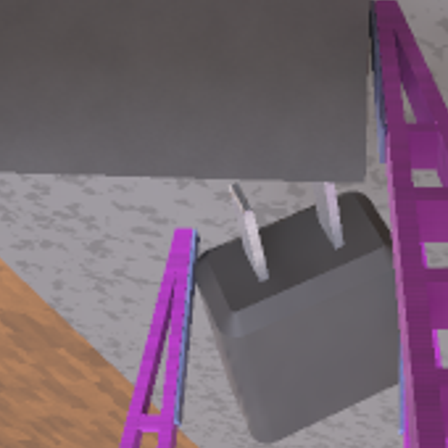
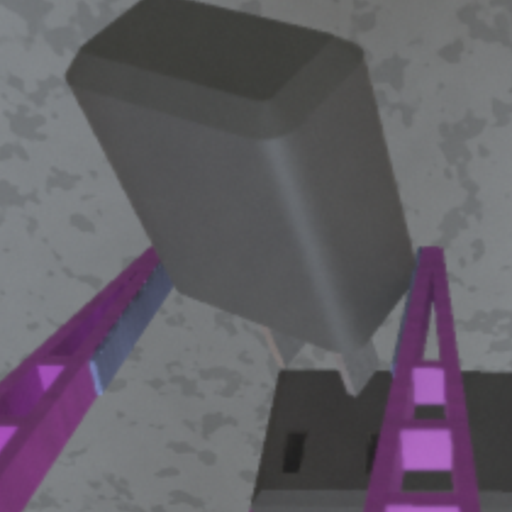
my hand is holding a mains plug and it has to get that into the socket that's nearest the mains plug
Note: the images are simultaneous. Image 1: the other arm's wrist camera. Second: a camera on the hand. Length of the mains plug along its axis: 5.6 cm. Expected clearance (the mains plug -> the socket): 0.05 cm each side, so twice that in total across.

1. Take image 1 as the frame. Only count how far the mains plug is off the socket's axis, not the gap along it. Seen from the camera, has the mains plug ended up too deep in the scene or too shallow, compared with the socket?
Too deep
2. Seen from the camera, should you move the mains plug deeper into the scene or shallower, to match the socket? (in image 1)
Shallower
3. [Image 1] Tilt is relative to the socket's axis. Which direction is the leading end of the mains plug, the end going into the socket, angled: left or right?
left
